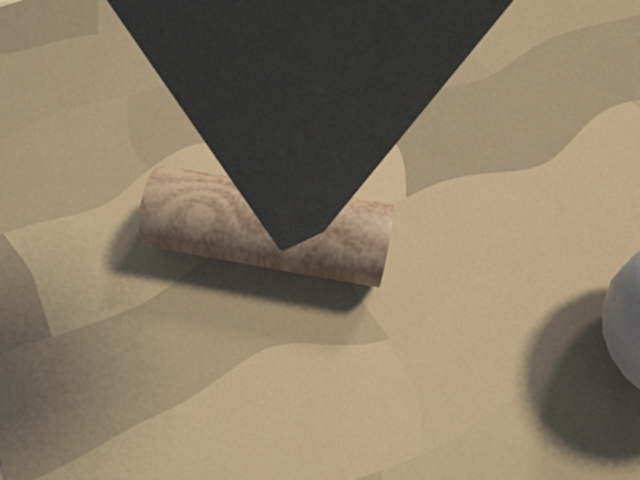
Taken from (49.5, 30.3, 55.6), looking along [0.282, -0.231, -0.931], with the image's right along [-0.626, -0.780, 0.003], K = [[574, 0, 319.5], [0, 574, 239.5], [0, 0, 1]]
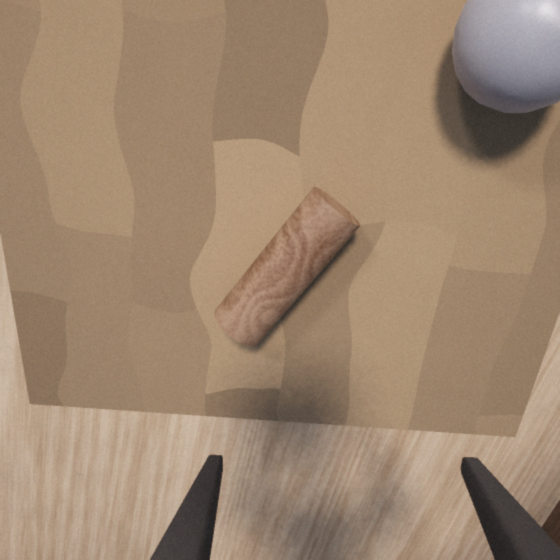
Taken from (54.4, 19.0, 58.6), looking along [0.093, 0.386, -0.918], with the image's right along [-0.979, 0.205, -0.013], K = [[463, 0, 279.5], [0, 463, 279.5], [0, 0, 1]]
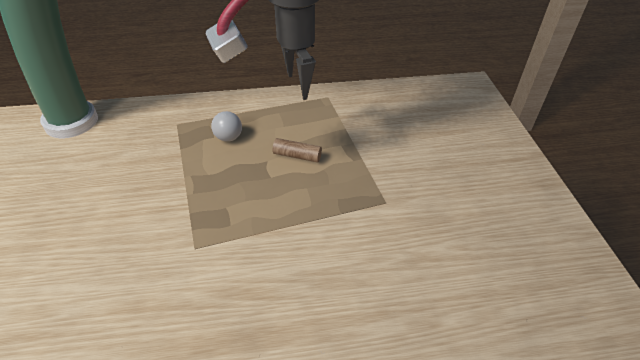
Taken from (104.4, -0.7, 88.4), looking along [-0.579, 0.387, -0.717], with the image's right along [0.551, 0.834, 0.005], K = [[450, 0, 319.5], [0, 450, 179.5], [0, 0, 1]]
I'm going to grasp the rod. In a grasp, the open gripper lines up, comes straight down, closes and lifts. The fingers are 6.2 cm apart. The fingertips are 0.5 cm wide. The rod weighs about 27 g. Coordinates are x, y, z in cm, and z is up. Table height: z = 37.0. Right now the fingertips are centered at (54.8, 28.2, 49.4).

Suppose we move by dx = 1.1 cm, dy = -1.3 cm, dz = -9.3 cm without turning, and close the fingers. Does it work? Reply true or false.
false
